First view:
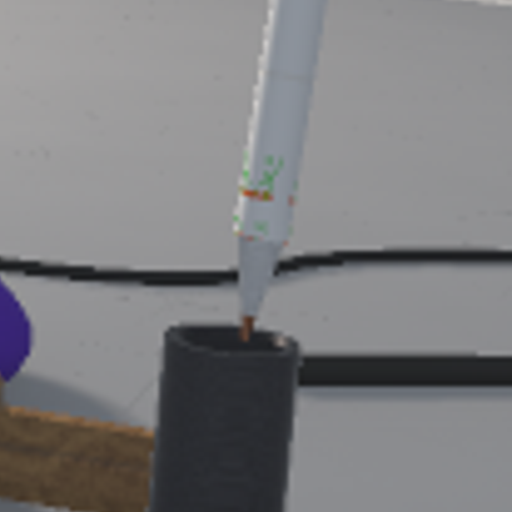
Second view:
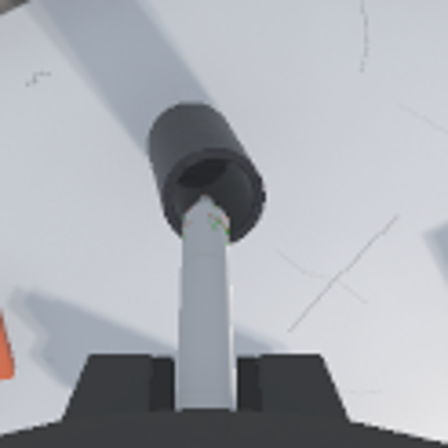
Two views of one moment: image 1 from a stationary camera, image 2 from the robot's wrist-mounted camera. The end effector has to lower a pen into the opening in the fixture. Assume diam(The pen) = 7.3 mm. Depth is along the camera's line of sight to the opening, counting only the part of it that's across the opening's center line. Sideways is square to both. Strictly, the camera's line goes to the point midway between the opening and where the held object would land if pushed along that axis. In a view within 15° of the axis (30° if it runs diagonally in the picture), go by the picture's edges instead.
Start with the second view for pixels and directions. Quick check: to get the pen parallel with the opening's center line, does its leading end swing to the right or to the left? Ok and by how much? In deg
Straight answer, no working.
left, 7.6°
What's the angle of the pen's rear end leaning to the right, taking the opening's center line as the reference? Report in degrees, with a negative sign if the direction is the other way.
-7.6
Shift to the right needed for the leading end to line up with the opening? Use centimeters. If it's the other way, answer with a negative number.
0.1
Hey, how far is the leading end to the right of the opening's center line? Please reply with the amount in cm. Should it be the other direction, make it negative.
-0.1
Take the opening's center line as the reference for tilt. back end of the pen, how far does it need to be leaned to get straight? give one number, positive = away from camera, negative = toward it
-4.0°
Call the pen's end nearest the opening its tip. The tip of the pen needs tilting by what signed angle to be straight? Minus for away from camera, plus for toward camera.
-4.0°
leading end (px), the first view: (244, 339)
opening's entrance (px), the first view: (232, 339)
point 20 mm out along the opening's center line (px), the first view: (246, 188)
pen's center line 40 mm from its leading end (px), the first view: (293, 36)
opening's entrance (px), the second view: (213, 198)
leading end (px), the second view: (205, 195)
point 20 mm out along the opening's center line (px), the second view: (226, 228)
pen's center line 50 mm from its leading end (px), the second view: (205, 321)
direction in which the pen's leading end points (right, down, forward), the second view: [0.00, -0.34, 0.94]
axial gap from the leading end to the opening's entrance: 0.0 cm
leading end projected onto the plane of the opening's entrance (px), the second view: (205, 194)
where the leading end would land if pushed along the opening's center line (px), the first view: (244, 341)
